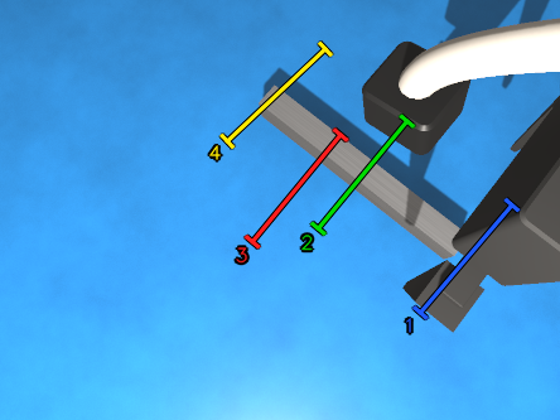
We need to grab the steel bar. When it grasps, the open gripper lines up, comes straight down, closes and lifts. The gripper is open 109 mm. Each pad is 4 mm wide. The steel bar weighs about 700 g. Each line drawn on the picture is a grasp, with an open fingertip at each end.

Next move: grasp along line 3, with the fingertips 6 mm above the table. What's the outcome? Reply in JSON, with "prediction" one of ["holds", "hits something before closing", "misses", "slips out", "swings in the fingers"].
{"prediction": "swings in the fingers"}
